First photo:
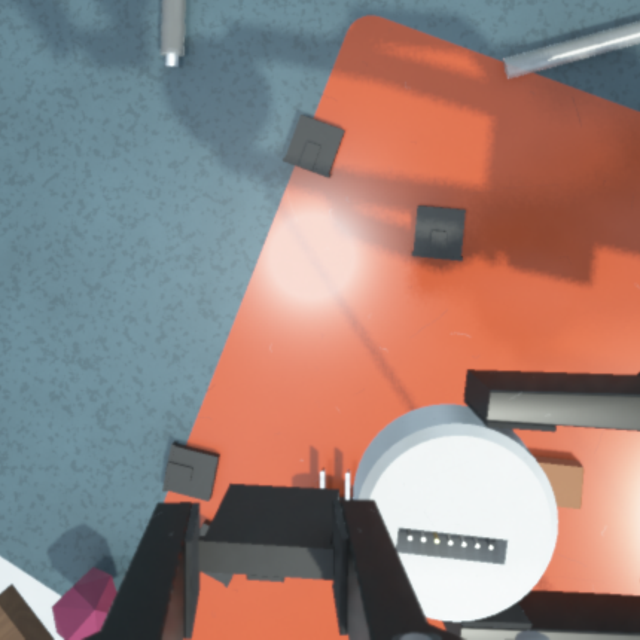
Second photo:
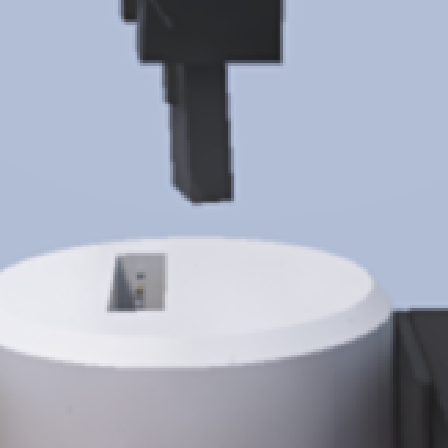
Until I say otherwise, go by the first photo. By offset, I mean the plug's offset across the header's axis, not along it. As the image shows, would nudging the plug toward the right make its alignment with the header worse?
No
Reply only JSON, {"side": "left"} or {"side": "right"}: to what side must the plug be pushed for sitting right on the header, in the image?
{"side": "right"}
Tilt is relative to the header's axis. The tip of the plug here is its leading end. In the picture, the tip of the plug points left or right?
right
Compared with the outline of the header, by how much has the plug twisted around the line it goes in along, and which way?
Anticlockwise, 6°.
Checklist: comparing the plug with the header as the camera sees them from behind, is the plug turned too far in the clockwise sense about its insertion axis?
No
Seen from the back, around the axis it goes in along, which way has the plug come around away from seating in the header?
Counterclockwise
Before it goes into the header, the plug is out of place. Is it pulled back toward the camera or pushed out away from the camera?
Pulled back
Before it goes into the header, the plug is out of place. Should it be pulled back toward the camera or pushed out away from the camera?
Pushed out
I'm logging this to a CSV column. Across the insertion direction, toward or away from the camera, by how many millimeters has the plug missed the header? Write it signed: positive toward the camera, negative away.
15.7
